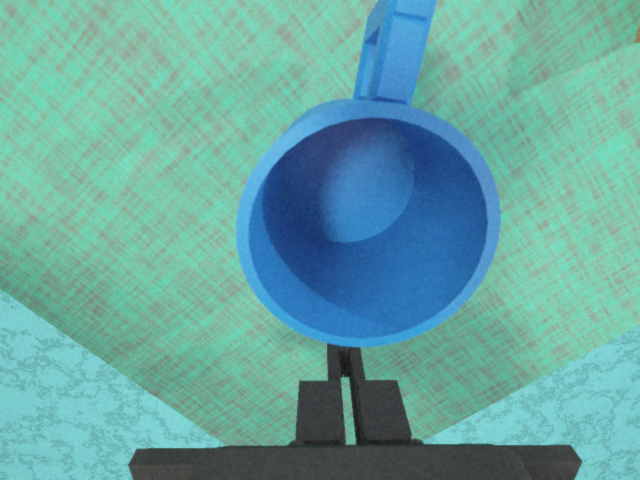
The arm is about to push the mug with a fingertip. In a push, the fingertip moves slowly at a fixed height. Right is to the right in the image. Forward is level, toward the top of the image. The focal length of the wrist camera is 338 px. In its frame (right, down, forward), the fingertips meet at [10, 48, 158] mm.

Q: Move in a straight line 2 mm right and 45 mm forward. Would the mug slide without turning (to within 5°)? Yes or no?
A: Yes

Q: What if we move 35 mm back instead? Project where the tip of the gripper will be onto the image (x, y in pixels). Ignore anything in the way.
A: [340, 396]

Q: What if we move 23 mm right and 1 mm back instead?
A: [390, 343]
